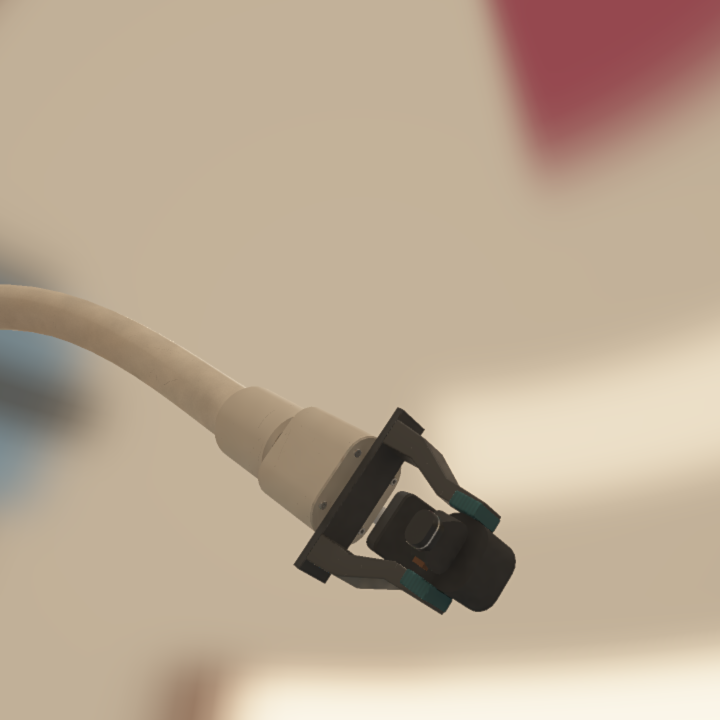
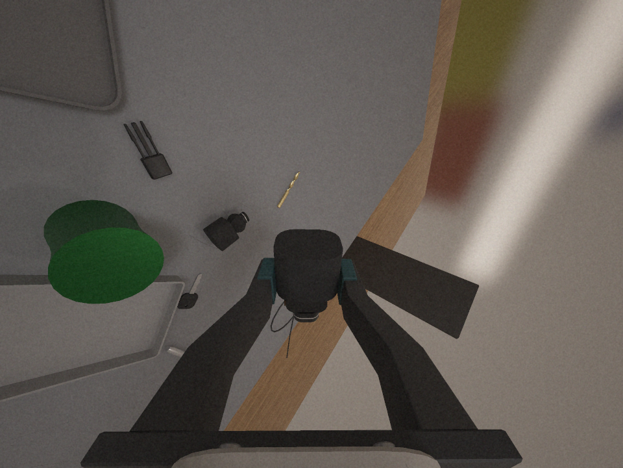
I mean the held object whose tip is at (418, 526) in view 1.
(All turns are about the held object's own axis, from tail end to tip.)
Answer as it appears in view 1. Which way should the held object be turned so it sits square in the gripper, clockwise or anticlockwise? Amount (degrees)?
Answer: Anticlockwise, 1 degree
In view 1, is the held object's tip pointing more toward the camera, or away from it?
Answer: Toward
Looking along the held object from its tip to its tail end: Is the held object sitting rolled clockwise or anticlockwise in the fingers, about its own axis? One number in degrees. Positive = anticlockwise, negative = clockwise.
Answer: -1
